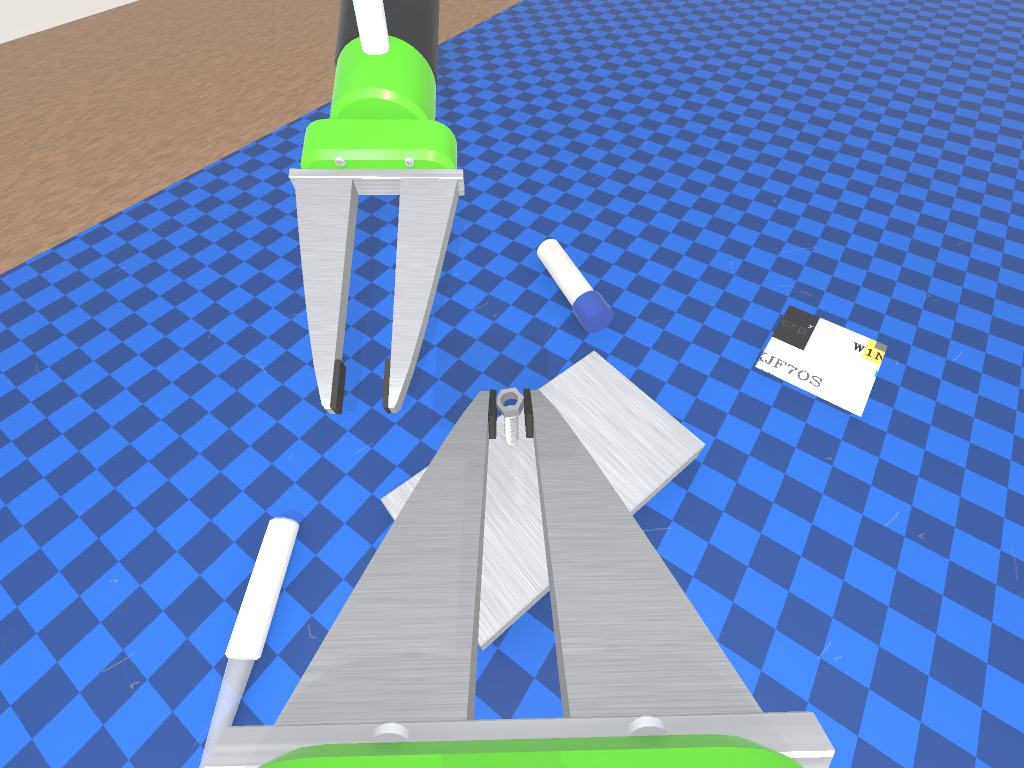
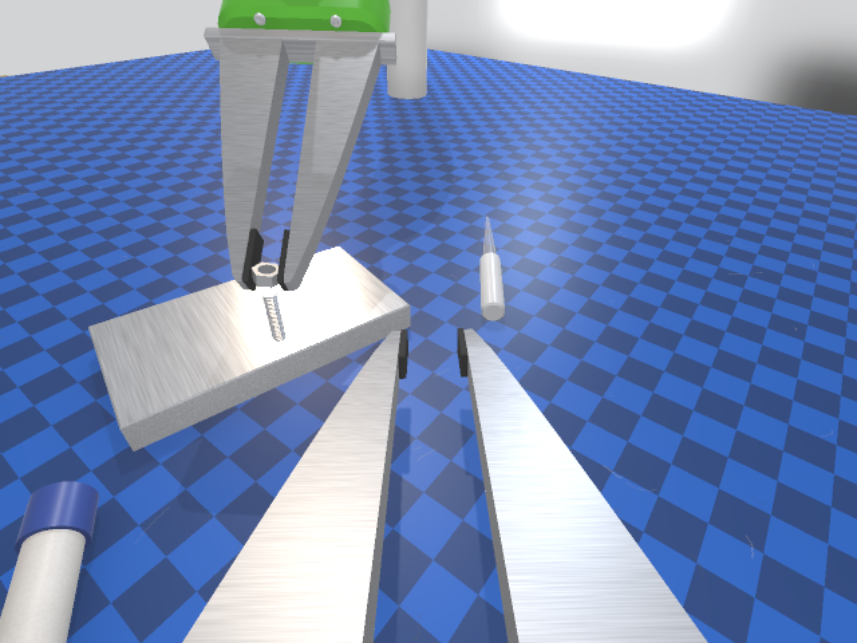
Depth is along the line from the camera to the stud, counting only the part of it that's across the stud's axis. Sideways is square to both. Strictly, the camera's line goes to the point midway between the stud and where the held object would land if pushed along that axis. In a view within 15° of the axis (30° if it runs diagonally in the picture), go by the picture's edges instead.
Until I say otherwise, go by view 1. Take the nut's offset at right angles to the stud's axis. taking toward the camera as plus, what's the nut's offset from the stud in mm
+0.9 mm
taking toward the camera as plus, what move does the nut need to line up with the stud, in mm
-0.9 mm
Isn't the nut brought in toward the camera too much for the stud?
Yes
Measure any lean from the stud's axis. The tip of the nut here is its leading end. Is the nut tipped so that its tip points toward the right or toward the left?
Its tip points toward the right.
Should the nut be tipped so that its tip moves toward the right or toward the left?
Its tip should move toward the left.
